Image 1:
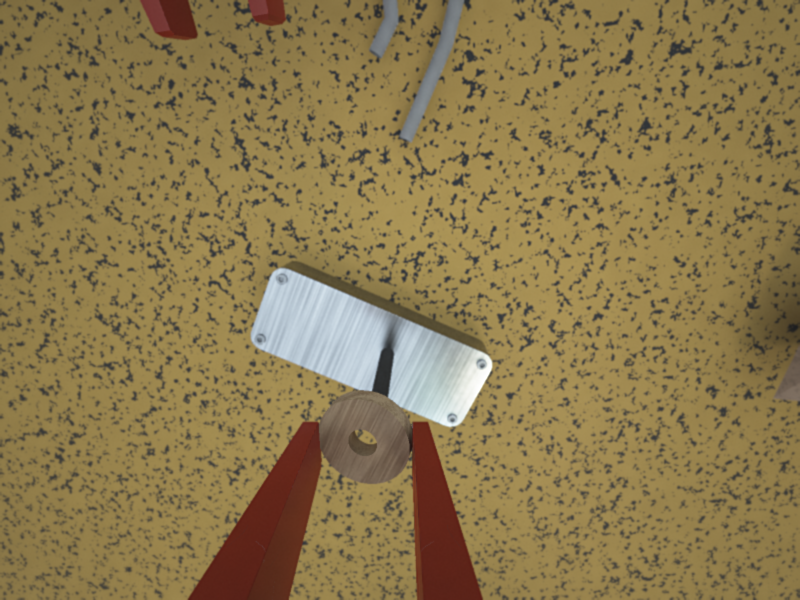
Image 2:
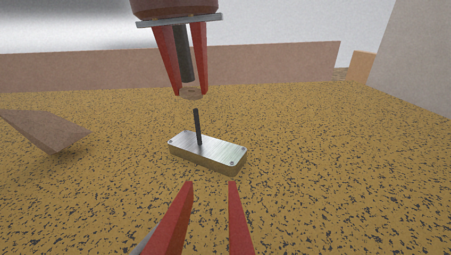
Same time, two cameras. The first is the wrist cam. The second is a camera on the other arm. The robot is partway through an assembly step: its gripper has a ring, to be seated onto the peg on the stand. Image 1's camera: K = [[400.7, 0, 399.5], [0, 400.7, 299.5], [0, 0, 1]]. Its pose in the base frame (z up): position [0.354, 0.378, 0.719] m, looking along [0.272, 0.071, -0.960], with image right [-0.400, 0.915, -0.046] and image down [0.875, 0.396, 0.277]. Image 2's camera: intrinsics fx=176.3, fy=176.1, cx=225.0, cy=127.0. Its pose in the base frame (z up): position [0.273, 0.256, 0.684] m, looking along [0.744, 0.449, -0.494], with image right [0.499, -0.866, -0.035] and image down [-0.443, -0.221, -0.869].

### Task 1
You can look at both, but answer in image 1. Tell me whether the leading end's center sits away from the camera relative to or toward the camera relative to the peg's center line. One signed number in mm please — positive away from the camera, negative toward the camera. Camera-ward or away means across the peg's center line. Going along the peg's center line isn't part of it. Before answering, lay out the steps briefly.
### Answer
Image 1: leading end at [368, 431], peg at [375, 417]
Image 2: leading end at [191, 95], peg at [195, 108]
Let g be the gap along the axis, d the offset away from image 1's camera, and s the offset to the right in image 1
s ≈ -1.3 mm
In image 1 it looks 4.4 mm out along the axis: 0.54 g + 0.84 d + 0.01 s = 4.4
In image 2 it looks 16.1 mm out along the axis: 0.92 g + 0.34 d + 0.19 s = 16.1
Solving: g = 20.8 mm, d = -8.1 mm
Answer: -8.1
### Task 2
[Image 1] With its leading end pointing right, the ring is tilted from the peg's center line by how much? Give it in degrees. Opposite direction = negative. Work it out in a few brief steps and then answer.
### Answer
Leading end at [368, 431]
10 mm back along its center line: [357, 452]
If it were straight, that would be at [364, 452]
The difference has a component of 6.5 px left
At about 3.64 px/mm, that's 6.5 / 3.64 = 1.8 mm
Its back end leans asin(1.8 / 10) = 10° that way, so its leading end points right
Answer: 10
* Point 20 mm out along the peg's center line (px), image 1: [368, 453]
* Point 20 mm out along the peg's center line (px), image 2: [193, 93]
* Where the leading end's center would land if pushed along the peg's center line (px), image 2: [193, 111]
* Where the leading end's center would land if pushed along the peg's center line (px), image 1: [375, 396]
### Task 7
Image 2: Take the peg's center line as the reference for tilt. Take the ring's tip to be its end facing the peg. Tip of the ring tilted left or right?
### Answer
Left
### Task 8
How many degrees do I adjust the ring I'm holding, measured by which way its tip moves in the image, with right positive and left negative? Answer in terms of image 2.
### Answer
10°
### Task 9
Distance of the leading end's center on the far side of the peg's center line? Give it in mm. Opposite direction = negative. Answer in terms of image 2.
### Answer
-7.8
